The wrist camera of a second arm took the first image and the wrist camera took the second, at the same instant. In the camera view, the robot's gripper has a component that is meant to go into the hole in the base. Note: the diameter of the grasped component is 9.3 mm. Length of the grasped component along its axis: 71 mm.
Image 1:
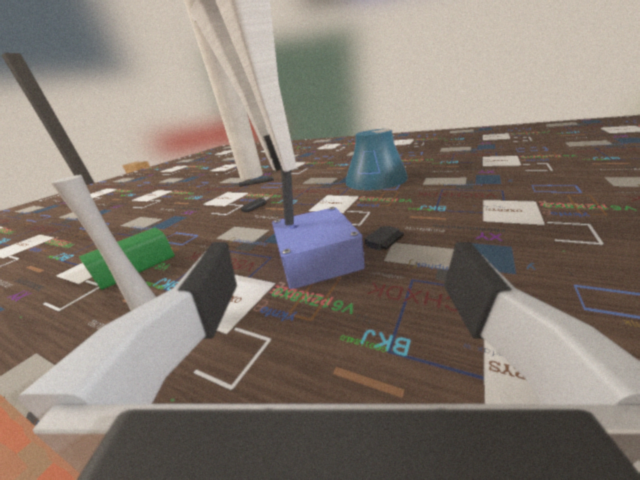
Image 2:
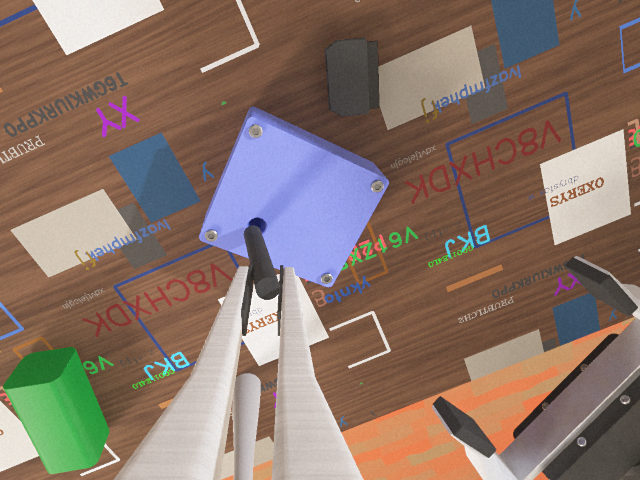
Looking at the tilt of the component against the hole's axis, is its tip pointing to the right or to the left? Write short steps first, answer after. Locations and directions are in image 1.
Tip at (289, 223)
30 mm back along its center line: (287, 194)
If it were straight, that would be at (282, 194)
The difference has a component of 4.9 px to the right
At about 1.09 px/mm, that's 4.9 / 1.09 = 4.5 mm
Its rear end leans asin(4.5 / 30) = 9° that way, so its tip points to the left
=> Left
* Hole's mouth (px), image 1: (293, 226)
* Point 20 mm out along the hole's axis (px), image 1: (289, 207)
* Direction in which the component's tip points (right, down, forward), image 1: [-0.02, 0.87, 0.49]
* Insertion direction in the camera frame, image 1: [0.13, 0.86, 0.49]
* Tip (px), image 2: (252, 234)
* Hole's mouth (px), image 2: (257, 226)
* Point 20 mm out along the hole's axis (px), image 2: (256, 242)
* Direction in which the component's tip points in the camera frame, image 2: [-0.22, -0.30, 0.93]
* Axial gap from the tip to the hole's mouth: 3.5 mm
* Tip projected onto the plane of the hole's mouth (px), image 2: (252, 231)
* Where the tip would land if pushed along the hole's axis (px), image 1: (290, 226)
